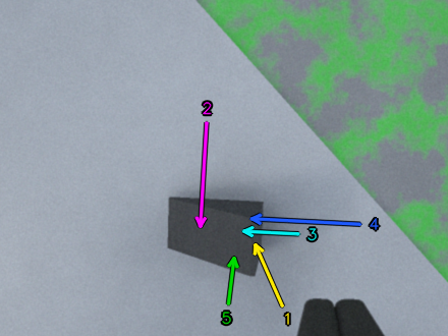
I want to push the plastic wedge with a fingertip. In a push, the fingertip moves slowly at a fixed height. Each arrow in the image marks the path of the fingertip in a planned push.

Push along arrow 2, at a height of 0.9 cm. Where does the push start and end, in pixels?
From [206, 123] to [200, 226]

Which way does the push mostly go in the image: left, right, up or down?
down

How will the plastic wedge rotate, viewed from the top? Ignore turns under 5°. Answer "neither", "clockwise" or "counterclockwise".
counterclockwise
